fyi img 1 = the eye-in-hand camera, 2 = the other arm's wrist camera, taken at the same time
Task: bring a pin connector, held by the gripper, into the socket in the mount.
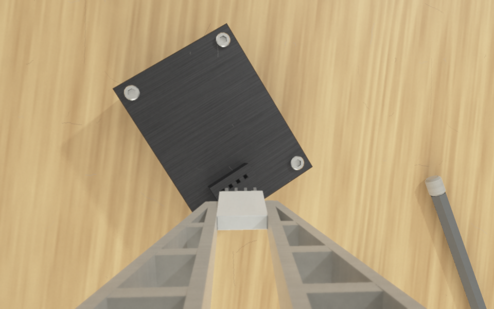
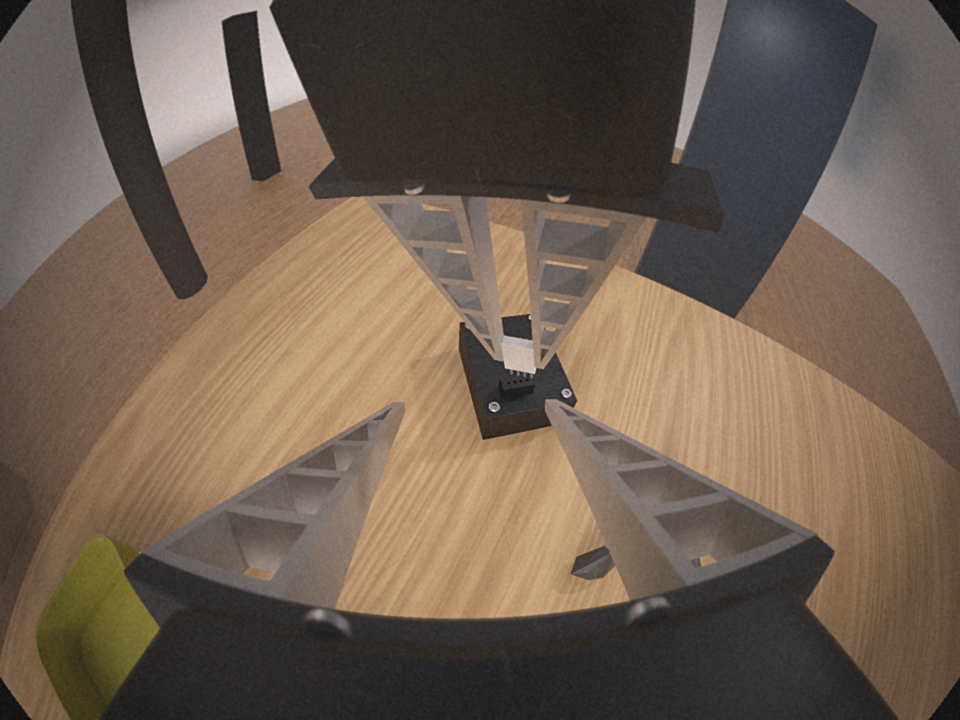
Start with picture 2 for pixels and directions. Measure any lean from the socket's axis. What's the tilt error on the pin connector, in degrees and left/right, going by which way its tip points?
9° right
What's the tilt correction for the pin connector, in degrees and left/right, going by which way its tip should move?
9° left
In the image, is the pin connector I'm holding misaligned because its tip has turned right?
Yes
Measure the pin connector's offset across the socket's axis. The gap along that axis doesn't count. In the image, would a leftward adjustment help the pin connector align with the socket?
Yes
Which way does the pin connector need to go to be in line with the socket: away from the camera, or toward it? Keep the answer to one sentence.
It needs to go away from the camera.
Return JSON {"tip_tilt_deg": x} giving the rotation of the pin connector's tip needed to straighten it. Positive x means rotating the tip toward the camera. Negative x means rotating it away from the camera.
{"tip_tilt_deg": 12}
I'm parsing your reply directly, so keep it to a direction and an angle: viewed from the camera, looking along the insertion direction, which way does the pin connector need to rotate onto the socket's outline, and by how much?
counterclockwise 30°
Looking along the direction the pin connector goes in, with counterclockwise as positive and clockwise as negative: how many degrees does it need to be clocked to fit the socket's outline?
30°
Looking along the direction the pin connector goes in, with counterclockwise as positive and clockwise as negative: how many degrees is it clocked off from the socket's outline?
-30°
